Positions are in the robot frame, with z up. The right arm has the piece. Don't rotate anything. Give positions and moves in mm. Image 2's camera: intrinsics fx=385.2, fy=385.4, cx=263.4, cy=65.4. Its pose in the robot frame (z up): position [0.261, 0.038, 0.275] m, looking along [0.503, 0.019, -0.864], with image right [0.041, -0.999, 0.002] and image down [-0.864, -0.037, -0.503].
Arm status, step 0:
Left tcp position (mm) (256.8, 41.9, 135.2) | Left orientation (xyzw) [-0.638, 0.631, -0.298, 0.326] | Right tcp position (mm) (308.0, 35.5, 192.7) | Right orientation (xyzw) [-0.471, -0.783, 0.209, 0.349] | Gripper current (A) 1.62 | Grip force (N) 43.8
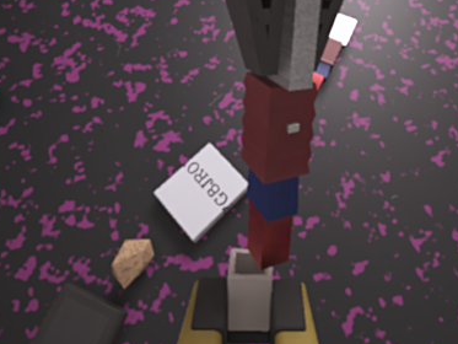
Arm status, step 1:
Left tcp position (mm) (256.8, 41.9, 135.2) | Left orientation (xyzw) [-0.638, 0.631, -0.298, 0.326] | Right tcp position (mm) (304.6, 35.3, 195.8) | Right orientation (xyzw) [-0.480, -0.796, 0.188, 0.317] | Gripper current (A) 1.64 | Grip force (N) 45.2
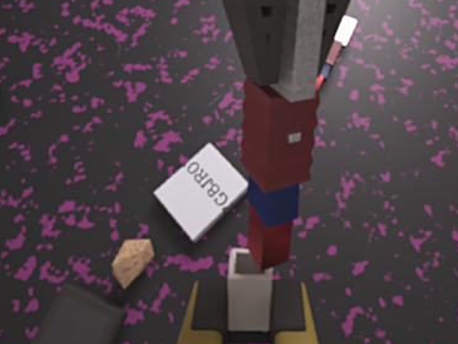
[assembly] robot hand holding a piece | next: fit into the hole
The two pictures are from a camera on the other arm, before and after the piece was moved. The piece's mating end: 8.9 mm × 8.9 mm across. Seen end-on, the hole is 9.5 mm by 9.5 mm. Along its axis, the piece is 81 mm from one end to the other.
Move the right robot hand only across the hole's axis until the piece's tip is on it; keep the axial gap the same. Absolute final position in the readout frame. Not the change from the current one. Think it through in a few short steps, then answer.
Now at (304.6, 35.3, 195.8)
Move by (4.1, 5.0, -4.7)
x: 304.6 + 4.1 = 308.7
y: 35.3 + 5.0 = 40.3
z: 195.8 - 4.7 = 191.1
Answer: (308.7, 40.3, 191.1)
